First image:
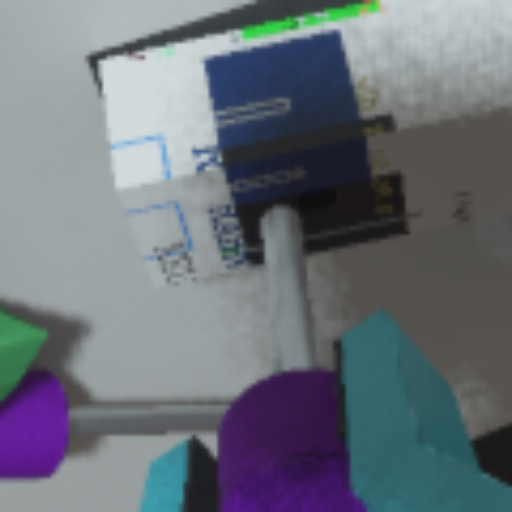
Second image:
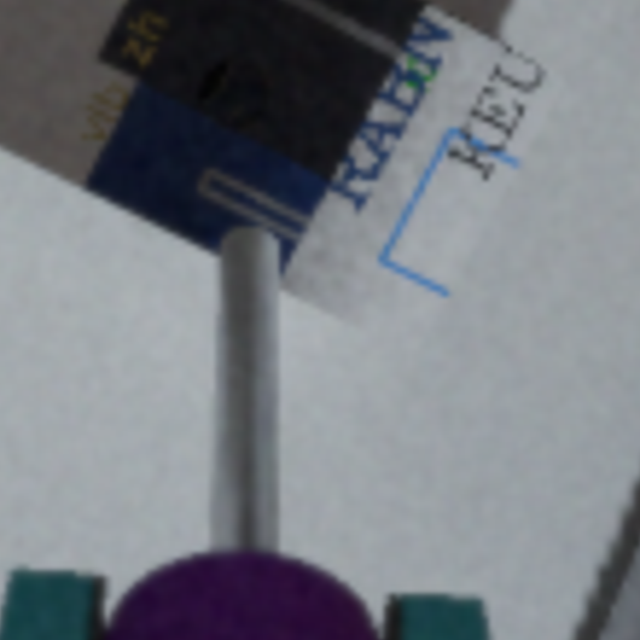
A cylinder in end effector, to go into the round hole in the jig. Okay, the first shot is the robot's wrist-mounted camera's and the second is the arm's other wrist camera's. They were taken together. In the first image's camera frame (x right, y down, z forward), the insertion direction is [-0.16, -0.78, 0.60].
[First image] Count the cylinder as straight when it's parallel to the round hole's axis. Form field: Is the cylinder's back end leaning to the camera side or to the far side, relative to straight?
The back end leans 28° to the camera side.
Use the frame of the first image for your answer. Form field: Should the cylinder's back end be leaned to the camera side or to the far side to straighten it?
The back end should be leaned 28° to the far side.
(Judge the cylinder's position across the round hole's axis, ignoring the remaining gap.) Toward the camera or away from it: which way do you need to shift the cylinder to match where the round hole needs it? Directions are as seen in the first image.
Away
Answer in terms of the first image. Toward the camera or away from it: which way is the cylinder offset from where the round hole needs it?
Toward
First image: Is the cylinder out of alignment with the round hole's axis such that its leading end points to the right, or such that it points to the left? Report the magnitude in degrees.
right, 2°
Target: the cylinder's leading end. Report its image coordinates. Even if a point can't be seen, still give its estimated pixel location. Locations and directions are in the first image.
(281,222)
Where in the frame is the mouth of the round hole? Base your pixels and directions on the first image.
(316,200)
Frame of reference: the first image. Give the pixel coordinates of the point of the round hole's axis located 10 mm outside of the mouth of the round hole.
(333,276)
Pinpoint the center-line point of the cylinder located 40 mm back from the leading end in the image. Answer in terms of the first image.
(307,465)
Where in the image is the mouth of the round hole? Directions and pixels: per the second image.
(235,95)
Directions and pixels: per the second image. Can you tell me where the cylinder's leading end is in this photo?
(249,250)
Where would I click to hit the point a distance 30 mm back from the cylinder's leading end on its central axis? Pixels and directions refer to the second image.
(243,562)
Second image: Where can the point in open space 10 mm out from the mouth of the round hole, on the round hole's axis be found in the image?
(265,113)
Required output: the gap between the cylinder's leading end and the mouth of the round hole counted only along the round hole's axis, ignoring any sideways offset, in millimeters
7.2 mm
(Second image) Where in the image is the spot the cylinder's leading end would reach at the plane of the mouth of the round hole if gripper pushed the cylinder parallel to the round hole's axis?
(229,231)
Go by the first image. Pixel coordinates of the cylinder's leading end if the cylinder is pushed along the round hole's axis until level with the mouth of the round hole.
(270,167)
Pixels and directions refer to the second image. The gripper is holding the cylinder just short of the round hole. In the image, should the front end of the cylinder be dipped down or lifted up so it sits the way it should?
down
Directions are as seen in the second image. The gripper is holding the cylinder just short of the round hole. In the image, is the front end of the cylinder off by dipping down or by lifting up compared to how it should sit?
up
